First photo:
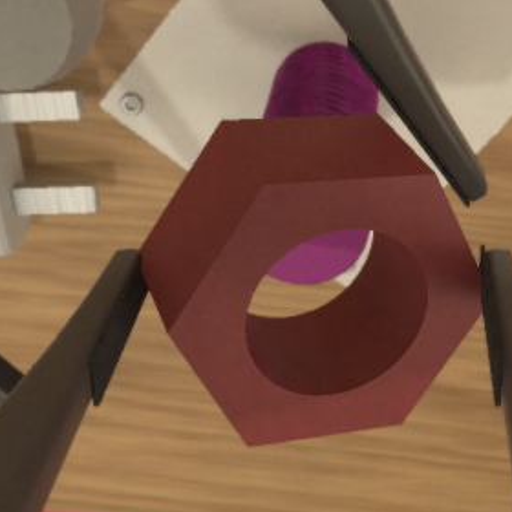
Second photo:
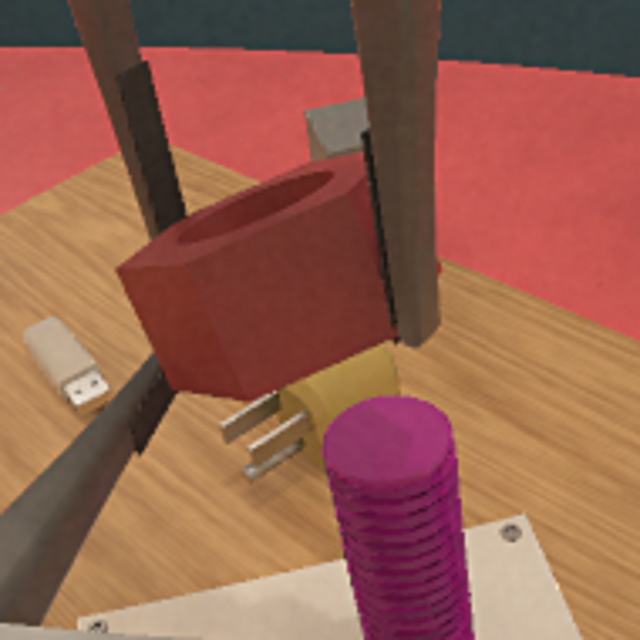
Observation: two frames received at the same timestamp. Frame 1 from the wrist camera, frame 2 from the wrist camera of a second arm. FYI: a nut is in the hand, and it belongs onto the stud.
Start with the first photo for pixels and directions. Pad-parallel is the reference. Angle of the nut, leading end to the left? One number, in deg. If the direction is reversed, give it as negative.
22

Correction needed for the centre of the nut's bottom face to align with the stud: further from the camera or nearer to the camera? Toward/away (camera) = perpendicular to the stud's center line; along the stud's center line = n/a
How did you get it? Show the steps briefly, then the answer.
The first photo: leading end at (291, 242), stud at (301, 226)
The second photo: leading end at (308, 330), stud at (387, 435)
Let g be the gap along the axis, d the offset away from the first photo's camera, and s the offset to the right in the first photo
s ≈ -1.1 mm
In the first photo it looks 2.4 mm out along the axis: 0.44 g + 0.9 d + 0.01 s = 2.4
In the second photo it looks 17.1 mm out along the axis: 0.74 g + 0.39 d + 0.55 s = 17.1
Solving: g = 30.3 mm, d = -12.1 mm
=> further

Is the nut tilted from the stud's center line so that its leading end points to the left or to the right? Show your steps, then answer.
Leading end at (291, 242)
20 mm back along its center line: (338, 313)
If it were straight, that would be at (278, 311)
The difference has a component of 59.3 px to the right
At about 7.82 px/mm, that's 59.3 / 7.82 = 7.6 mm
Its rear end leans asin(7.6 / 20) = 22° that way, so its leading end points to the left
=> left
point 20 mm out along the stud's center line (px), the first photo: (291, 282)
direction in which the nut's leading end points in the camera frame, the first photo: [-0.37, -0.48, 0.79]
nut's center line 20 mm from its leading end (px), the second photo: (255, 208)
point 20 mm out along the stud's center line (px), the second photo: (373, 345)
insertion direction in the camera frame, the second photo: [0.03, 0.78, 0.62]
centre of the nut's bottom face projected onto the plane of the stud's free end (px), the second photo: (337, 475)
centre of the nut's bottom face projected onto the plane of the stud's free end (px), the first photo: (307, 160)

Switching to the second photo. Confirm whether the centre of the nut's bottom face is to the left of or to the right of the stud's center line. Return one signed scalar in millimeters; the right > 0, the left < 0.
-9.6
